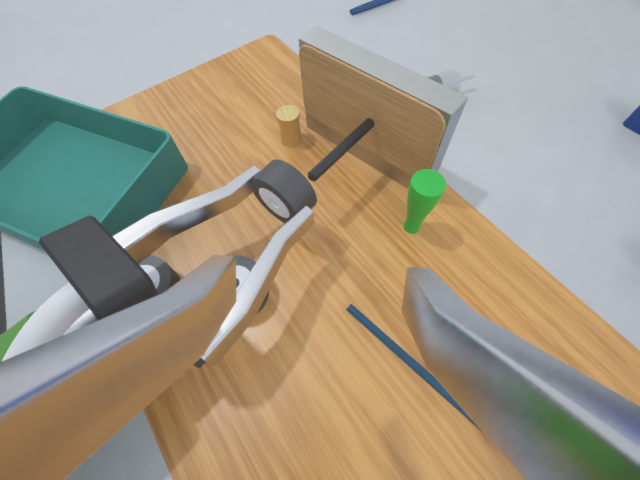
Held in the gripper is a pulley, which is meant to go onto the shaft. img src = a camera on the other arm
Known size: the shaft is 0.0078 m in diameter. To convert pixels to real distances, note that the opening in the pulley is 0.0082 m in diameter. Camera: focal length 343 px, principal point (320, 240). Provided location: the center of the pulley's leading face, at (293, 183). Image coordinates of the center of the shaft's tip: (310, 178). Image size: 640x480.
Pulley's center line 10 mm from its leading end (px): (283, 193)
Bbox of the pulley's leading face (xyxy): [270, 158, 317, 206]
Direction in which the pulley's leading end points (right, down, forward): [0.62, -0.71, 0.34]
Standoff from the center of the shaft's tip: 10.1 mm
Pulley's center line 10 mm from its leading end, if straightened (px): (283, 193)
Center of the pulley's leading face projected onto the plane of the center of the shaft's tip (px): (303, 174)
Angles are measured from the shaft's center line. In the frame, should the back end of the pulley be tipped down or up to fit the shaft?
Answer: up
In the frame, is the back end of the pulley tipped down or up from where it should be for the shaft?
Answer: down
